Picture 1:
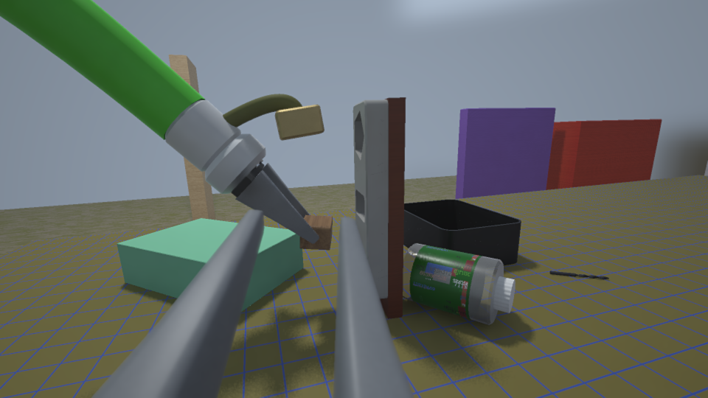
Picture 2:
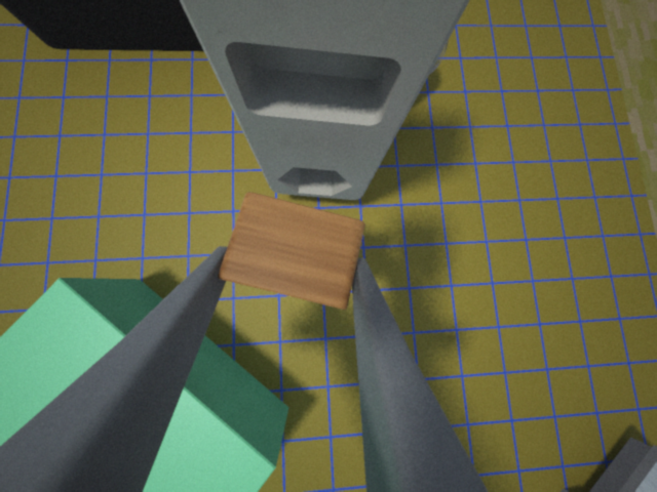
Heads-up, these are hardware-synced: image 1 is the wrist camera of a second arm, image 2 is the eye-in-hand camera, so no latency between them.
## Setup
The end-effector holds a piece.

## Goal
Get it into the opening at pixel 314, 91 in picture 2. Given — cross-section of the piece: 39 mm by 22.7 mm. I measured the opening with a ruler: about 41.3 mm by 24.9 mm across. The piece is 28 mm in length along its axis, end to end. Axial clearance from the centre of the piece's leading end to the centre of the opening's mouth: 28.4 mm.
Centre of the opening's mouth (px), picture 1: (359, 205)
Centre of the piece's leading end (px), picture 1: (331, 232)
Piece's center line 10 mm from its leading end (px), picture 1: (321, 231)
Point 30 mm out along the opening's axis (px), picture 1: (328, 207)
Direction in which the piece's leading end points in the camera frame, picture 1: [1.00, 0.05, 0.00]
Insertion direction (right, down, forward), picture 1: [0.99, -0.06, 0.15]
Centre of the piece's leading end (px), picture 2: (306, 217)
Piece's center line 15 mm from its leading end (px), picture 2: (295, 258)
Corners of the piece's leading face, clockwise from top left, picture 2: (246, 190), (365, 221), (353, 237), (258, 213)
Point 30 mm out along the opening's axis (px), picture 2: (305, 198)
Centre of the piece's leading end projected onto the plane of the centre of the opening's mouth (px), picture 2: (312, 141)
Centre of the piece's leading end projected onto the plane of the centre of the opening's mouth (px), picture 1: (360, 230)

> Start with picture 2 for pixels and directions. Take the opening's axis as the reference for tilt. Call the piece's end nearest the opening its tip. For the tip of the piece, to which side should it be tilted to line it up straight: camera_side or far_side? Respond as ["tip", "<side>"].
["tip", "camera_side"]

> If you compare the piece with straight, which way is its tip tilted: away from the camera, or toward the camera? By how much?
Away from the camera, 4 degrees

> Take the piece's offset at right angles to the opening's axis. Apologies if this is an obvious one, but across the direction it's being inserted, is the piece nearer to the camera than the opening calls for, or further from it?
further

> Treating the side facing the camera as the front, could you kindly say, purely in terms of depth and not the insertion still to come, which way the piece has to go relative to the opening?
Toward the front

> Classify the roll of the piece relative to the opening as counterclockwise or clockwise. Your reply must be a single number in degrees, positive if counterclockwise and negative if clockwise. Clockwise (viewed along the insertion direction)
-1

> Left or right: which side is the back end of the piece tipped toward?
Left

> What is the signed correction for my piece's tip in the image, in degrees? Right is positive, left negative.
-10°

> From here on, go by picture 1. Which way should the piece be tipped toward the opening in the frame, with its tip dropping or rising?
rising
